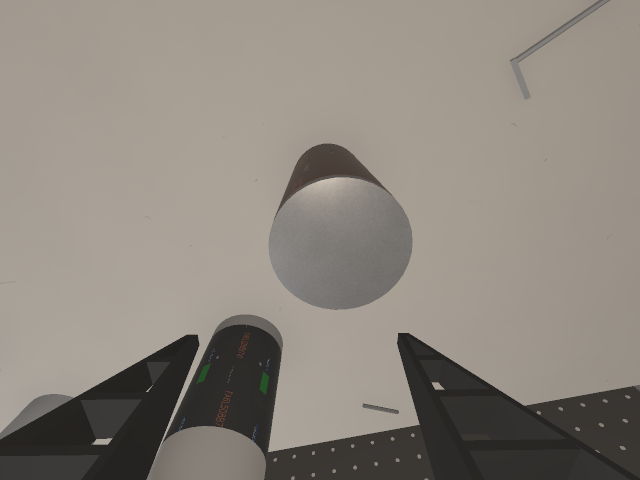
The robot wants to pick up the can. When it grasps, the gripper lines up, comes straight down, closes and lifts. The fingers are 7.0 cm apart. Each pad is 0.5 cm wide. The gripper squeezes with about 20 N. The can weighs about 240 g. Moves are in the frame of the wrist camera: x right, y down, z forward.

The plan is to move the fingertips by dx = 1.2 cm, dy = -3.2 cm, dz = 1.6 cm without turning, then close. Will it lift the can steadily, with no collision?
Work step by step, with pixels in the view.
Open fingertips: (244, 247) and (417, 247)
Their height above the table: 12.3 cm
Way in: clear.
The fingers overlap it by 1.1 cm from their tips.
Width at the pads: 5.2 cm
Once gripped, the pads press on it about 5° from head-on.
Weight: about 240 g
Center of mass: (331, 201), 0.4 cm horizontally from the middle of where it's gripped
The pads can hold that.
Answer: Yes.

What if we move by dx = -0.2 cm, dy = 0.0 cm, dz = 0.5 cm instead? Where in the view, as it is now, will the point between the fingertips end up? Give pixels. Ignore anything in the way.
(294, 334)

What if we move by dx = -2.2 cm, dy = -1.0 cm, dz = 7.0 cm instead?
(268, 283)

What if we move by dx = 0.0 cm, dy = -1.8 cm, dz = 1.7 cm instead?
(301, 281)

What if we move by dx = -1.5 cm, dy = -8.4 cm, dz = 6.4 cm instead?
(279, 152)
